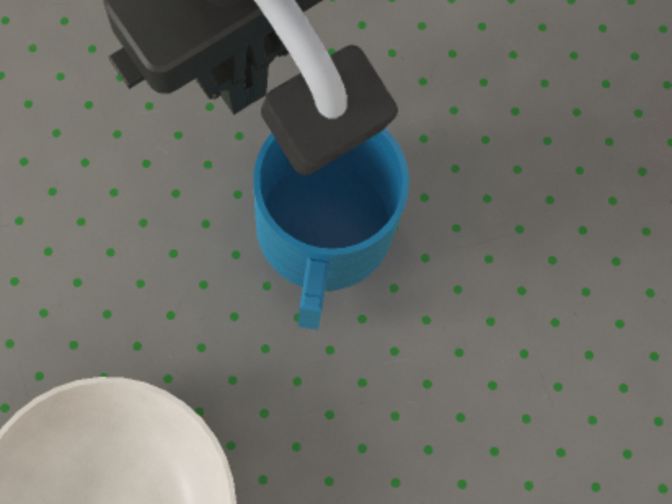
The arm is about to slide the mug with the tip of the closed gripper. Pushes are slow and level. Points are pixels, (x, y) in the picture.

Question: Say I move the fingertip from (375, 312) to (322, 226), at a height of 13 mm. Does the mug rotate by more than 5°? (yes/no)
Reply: no
